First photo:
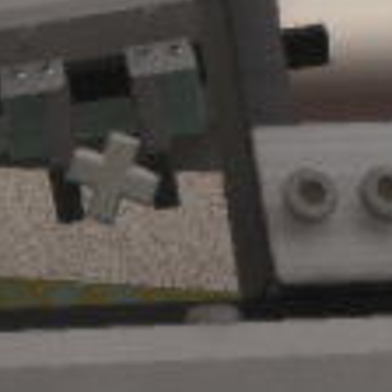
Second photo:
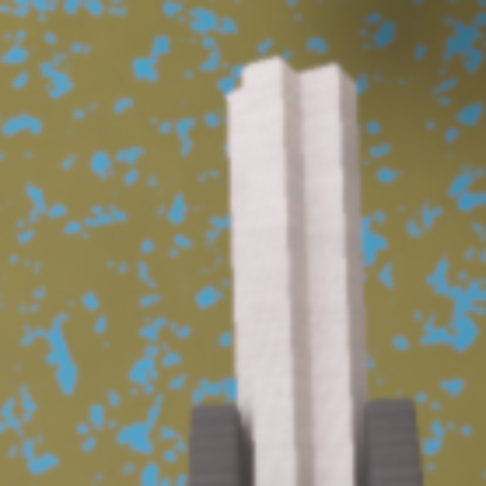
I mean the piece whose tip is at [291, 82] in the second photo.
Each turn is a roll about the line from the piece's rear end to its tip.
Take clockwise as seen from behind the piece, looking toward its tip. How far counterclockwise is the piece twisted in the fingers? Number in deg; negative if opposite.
27
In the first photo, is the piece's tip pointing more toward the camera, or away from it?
Toward
